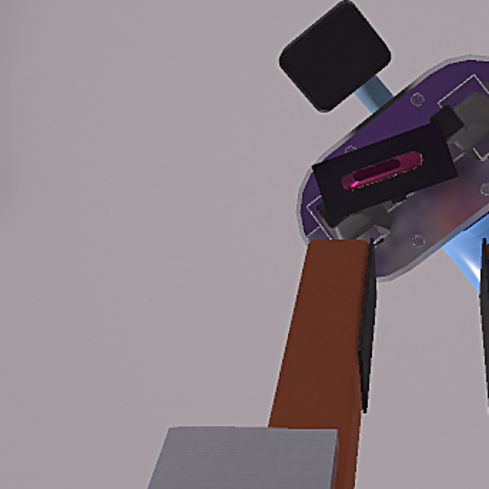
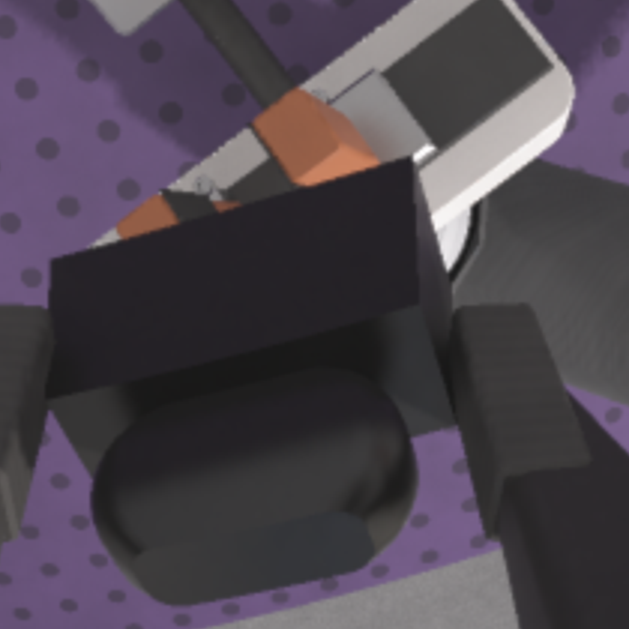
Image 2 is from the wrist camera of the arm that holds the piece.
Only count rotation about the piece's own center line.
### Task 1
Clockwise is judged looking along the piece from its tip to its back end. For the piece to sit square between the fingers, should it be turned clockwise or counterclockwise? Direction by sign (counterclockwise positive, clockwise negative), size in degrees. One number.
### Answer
19
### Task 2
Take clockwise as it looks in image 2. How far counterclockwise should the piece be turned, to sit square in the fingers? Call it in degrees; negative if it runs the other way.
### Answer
-19
